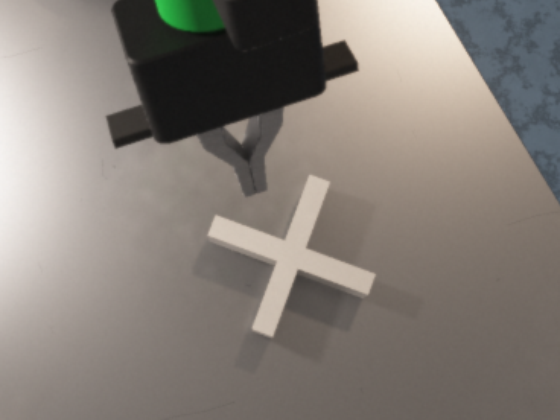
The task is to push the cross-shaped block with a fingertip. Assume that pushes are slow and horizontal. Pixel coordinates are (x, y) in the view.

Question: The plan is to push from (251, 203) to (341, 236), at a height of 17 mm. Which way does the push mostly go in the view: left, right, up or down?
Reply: right

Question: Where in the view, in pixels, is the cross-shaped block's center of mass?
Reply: (290, 257)

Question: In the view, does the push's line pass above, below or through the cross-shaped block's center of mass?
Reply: Above it

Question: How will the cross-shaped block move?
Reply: It slides, and turns clockwise by about 35° (seen from above).
